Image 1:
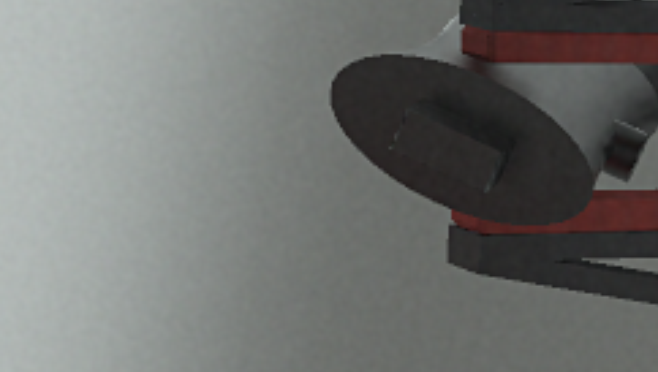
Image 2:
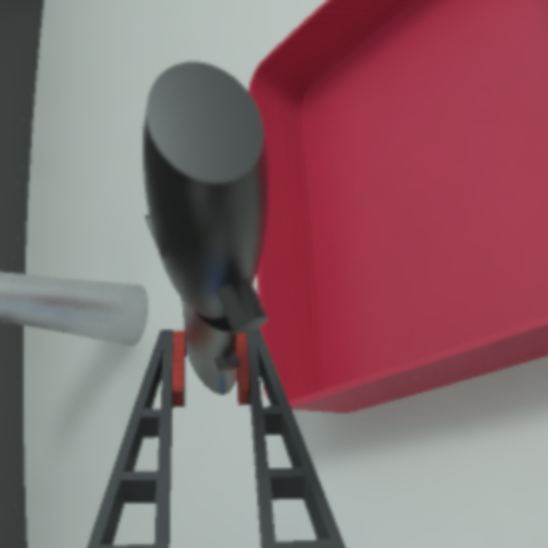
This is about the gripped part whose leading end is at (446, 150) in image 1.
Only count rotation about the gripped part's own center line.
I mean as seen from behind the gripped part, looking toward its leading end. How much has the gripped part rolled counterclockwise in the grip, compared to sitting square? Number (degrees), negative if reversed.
21

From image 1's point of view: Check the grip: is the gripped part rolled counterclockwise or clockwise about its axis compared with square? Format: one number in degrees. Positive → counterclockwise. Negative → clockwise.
-21

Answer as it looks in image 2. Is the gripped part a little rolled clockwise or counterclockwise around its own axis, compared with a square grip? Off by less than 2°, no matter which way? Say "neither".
counterclockwise

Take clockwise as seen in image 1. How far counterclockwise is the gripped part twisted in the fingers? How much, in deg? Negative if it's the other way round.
-21
